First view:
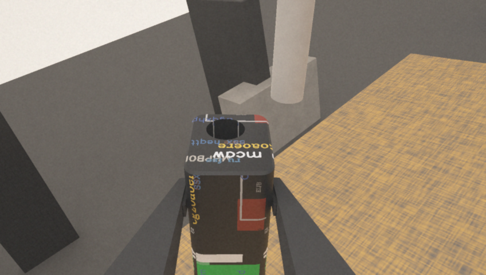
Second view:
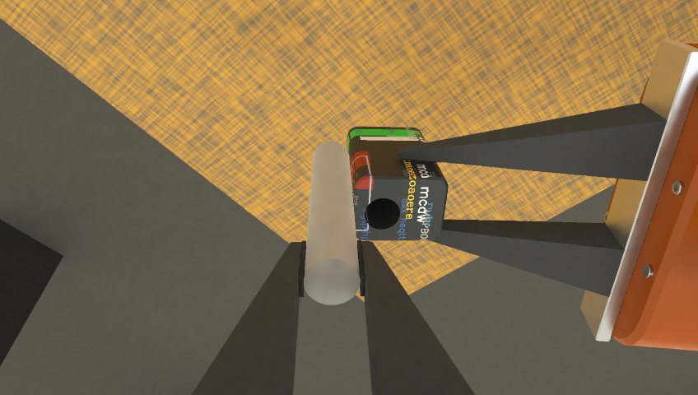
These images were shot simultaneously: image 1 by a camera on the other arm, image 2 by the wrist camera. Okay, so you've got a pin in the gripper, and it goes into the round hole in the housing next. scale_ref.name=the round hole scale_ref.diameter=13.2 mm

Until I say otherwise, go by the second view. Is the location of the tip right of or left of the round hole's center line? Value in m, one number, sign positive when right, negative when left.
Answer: -0.0147
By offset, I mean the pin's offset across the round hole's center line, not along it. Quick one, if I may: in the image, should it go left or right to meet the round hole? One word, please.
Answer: right
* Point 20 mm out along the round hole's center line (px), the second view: [389, 243]
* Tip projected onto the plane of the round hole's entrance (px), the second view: [330, 155]
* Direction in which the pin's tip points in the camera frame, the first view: [-0.02, 0.84, 0.54]
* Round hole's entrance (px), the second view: [382, 214]
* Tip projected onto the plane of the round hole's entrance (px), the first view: [286, 102]
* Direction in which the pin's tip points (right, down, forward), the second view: [-0.03, -0.46, 0.89]
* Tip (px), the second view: [331, 158]
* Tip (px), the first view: [286, 96]
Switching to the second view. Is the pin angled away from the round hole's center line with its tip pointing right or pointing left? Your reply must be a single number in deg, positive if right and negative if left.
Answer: 1
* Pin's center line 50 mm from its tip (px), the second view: [331, 235]
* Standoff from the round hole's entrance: 0.0025 m
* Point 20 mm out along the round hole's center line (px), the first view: [225, 74]
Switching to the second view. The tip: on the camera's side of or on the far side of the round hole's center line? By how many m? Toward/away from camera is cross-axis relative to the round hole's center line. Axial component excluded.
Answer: Camera's side, 0.0263 m
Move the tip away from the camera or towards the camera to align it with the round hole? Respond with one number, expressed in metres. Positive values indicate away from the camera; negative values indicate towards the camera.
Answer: 0.0263
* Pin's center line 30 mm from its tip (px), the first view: [294, 16]
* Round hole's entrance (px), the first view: [225, 128]
